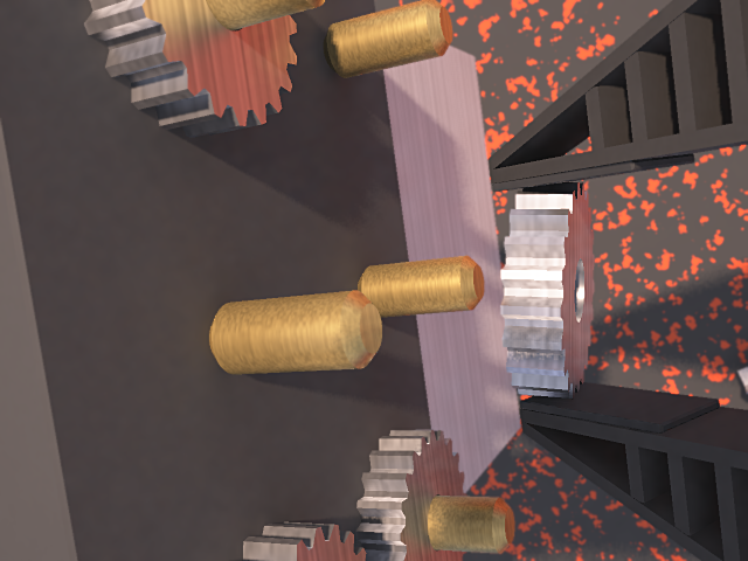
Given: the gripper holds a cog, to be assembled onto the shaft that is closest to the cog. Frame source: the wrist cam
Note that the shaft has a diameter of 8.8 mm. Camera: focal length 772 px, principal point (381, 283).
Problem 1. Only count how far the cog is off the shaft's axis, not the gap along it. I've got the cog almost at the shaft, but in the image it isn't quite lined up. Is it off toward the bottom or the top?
bottom
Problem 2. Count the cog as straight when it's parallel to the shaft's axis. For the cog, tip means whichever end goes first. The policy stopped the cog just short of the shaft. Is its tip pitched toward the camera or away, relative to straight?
Its tip is pitched toward the camera.
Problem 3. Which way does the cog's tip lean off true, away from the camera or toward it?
Toward
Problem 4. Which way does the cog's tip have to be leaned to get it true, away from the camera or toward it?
Away
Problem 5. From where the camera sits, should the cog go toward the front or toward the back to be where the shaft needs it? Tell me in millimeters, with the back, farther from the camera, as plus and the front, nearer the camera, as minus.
+5.2 mm
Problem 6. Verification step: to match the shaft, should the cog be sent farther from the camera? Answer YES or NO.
YES
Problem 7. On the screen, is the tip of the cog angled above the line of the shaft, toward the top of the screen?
Yes
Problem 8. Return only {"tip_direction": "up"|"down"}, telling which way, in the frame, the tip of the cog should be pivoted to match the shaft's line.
{"tip_direction": "down"}
